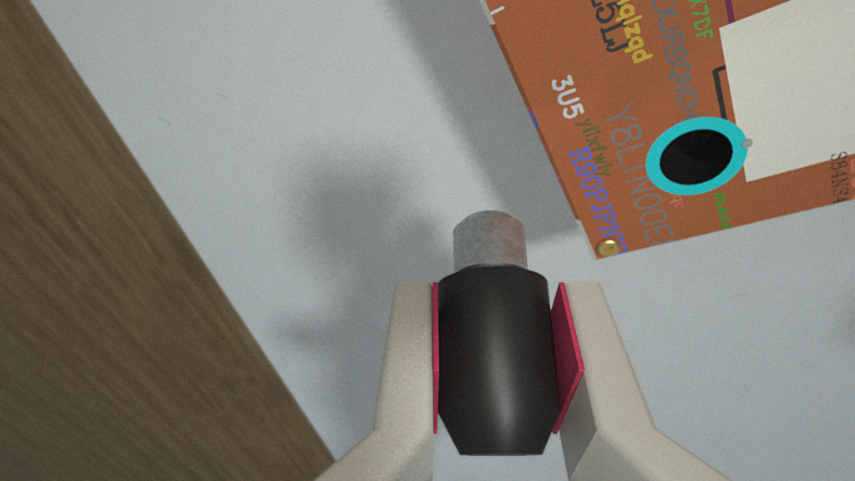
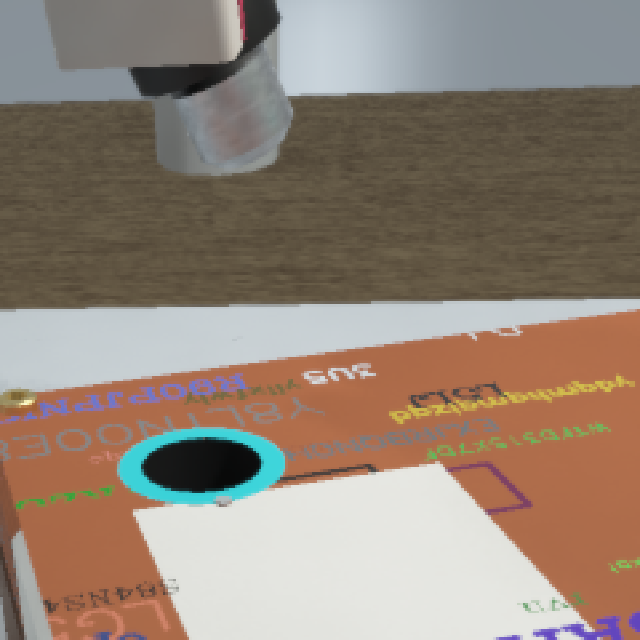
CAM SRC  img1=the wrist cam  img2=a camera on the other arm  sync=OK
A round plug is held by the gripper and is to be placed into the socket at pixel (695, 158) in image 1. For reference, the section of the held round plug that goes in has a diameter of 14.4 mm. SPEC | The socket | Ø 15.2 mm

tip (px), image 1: (487, 221)
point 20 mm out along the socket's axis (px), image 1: (716, 213)
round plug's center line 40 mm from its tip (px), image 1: (499, 429)
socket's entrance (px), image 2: (201, 464)
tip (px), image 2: (253, 149)
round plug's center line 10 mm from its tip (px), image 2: (222, 82)
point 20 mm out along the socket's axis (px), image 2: (194, 309)
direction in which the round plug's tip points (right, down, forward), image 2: [0.44, 0.70, 0.55]
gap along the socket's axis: 0.0268 m
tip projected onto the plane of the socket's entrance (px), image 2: (256, 331)
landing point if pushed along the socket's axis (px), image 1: (496, 150)
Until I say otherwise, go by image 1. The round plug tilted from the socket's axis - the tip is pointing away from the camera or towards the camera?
towards
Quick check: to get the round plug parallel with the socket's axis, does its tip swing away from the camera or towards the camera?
away
